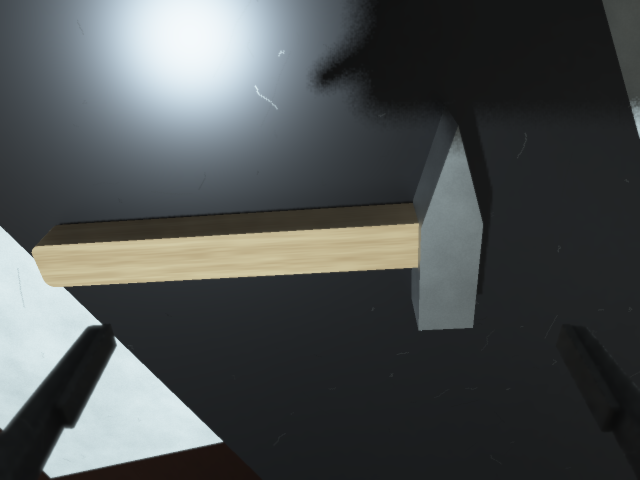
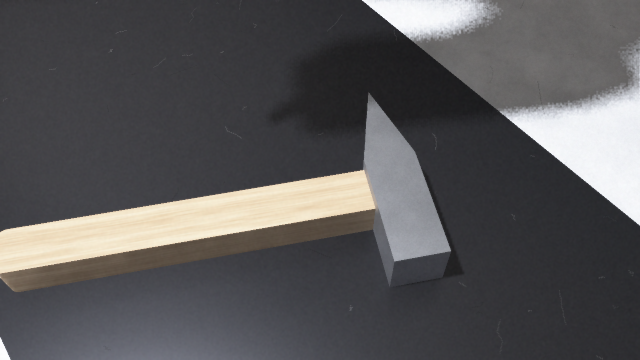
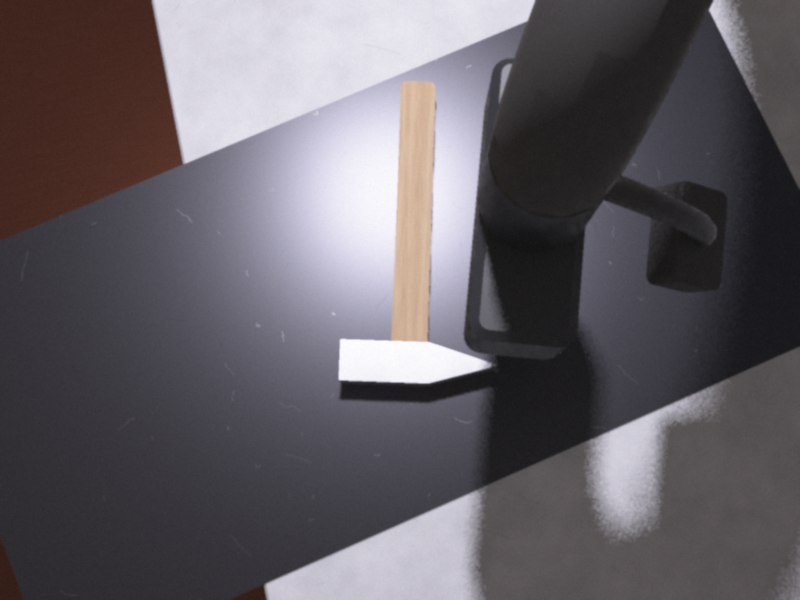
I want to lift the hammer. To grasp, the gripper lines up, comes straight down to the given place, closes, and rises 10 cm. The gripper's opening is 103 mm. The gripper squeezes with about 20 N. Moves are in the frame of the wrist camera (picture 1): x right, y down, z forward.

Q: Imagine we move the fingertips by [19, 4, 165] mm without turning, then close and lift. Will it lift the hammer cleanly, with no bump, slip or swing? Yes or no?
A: No
